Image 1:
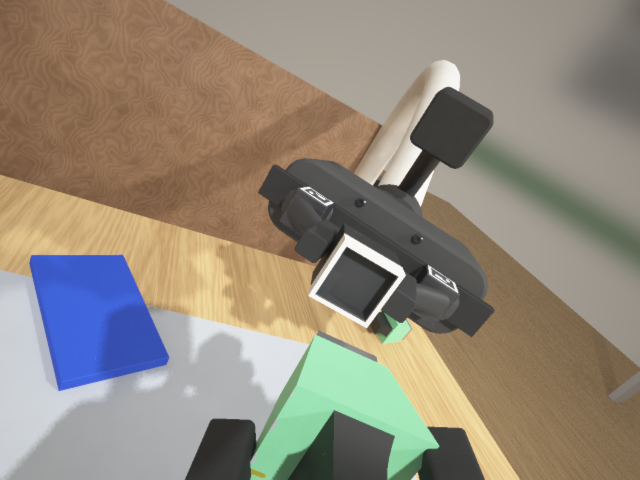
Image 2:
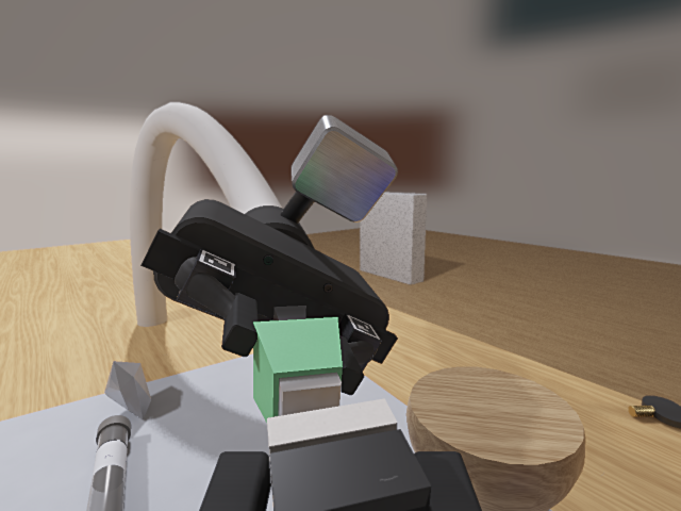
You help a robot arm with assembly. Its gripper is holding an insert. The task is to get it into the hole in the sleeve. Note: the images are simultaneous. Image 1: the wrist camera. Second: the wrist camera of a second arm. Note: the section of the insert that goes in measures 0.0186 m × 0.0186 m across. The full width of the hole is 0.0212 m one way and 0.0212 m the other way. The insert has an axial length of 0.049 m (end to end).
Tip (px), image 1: [332, 365]
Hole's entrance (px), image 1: [356, 285]
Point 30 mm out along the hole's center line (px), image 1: [361, 331]
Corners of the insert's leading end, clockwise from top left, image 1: [319, 330], [374, 355], [345, 398], [293, 375]
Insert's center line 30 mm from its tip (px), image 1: [332, 459]
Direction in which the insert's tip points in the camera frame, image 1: [0.04, -0.33, 0.94]
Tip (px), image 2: [311, 413]
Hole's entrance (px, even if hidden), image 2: [328, 455]
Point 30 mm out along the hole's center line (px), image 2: [307, 375]
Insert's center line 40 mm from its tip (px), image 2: [292, 347]
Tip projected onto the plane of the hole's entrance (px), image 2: [332, 502]
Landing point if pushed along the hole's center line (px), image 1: [334, 313]

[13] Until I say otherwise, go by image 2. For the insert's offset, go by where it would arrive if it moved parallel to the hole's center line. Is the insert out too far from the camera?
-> Yes

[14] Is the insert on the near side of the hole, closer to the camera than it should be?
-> No

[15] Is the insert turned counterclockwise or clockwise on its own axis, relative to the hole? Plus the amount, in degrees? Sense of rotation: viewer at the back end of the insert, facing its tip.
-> Counterclockwise, 4 degrees

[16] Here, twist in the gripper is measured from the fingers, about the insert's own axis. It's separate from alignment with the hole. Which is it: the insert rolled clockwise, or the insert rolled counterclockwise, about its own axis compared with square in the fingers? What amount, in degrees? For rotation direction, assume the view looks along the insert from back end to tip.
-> Clockwise, 27 degrees

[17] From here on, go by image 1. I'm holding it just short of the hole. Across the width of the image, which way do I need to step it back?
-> To the right.

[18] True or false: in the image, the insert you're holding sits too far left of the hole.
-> True
